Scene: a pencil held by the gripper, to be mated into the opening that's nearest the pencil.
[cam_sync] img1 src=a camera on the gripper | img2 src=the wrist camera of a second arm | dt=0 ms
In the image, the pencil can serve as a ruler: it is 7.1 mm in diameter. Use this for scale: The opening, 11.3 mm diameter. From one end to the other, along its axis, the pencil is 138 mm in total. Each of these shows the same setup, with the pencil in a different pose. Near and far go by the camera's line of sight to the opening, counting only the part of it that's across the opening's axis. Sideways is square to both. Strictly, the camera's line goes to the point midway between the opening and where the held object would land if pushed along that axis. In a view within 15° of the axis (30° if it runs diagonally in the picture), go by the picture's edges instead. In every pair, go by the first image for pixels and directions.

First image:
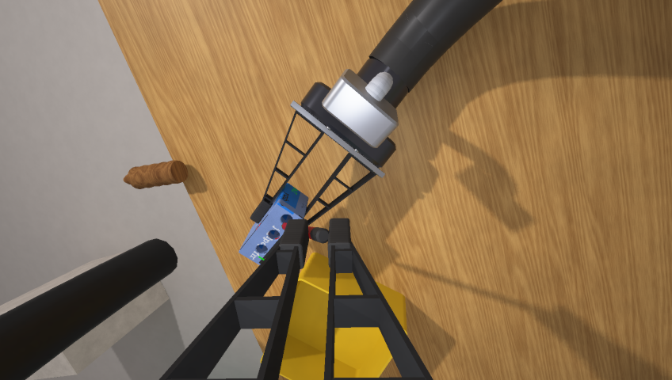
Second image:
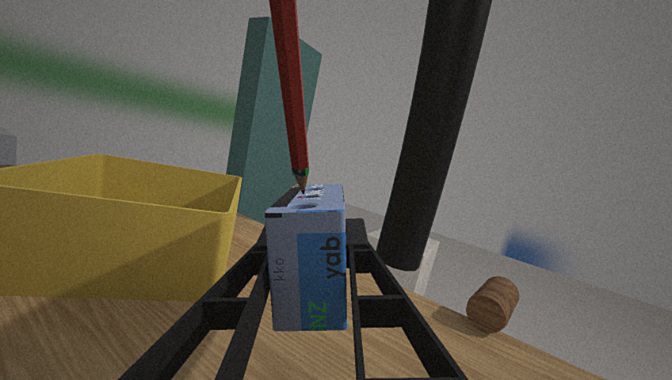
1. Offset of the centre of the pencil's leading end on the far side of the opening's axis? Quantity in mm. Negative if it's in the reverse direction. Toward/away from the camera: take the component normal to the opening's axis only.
5
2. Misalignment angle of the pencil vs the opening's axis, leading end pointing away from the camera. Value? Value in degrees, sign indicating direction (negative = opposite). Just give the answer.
34
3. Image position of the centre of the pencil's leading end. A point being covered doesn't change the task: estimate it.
(283, 225)
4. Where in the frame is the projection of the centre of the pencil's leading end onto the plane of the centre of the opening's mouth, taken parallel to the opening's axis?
(283, 223)

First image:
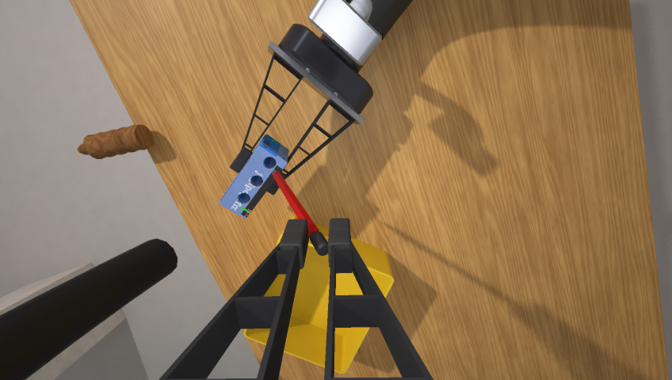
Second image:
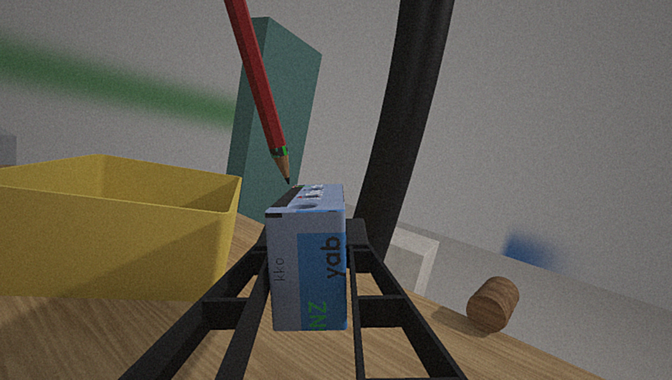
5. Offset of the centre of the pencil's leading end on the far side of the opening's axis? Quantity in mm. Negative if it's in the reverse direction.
3
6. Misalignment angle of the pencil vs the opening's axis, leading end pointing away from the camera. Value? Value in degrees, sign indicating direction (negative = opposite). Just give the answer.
6
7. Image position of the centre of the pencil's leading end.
(273, 170)
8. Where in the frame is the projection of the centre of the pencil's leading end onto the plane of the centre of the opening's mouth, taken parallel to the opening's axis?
(274, 167)
